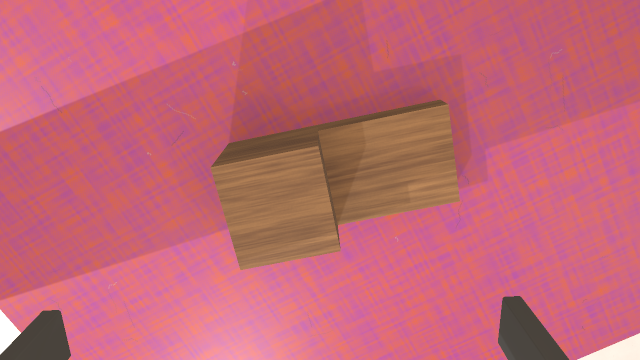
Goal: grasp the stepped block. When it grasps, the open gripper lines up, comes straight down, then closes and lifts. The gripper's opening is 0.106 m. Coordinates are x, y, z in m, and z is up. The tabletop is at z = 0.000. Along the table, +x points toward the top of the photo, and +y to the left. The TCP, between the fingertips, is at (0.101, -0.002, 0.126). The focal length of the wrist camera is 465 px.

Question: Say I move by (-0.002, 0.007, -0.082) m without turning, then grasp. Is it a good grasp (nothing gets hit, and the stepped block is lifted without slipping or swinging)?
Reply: No.

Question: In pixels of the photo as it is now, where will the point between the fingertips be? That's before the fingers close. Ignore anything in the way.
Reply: (278, 209)

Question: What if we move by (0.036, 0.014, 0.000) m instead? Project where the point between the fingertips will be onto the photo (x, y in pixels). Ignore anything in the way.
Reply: (217, 187)

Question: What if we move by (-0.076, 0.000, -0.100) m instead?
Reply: (300, 334)

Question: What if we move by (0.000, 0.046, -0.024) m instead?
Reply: (132, 278)

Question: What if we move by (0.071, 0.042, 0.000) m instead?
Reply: (60, 17)

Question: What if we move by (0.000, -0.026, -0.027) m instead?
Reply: (376, 271)

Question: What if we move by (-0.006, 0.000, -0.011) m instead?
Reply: (286, 321)
